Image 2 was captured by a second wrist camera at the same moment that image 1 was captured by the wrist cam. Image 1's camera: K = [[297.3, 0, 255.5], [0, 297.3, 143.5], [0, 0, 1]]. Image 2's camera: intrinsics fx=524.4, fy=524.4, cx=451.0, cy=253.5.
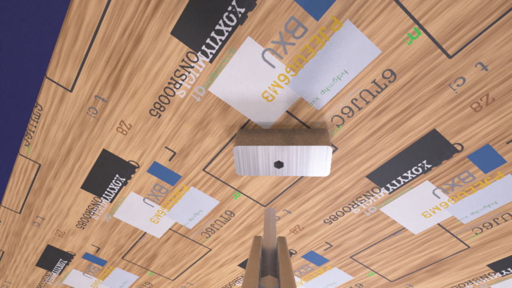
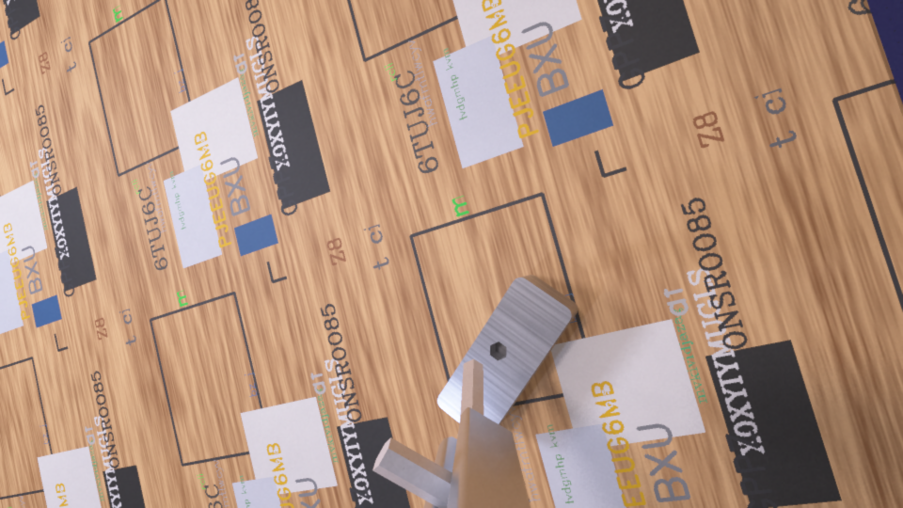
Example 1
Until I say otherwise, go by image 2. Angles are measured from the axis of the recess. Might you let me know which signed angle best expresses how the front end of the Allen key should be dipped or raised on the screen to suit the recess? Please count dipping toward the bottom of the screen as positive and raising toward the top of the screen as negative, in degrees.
+14°
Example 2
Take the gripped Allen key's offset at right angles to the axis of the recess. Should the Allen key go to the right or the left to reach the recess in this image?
The left
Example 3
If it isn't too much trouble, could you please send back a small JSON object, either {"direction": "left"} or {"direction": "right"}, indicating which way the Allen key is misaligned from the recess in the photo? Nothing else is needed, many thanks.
{"direction": "right"}
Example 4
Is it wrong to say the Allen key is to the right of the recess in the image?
No
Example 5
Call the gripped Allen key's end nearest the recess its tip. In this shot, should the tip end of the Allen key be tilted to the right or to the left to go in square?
It should be tilted to the right.
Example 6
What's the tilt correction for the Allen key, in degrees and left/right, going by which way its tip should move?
17° right
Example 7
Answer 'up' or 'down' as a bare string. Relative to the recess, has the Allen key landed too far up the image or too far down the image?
up
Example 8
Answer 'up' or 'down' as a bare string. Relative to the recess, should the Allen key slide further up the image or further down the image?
down
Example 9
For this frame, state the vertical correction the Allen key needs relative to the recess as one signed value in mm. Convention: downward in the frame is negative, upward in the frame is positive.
-2.9 mm
